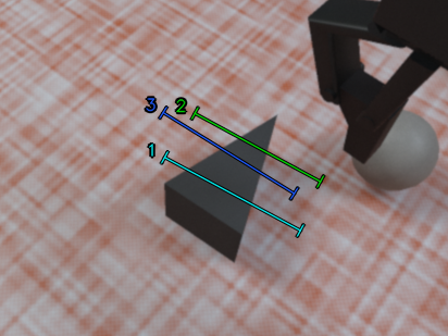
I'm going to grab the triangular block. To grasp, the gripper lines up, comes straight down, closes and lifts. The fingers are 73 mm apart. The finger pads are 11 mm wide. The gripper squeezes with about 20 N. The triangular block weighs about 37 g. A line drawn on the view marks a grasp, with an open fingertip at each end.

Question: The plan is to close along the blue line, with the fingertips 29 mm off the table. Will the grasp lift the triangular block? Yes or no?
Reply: Yes
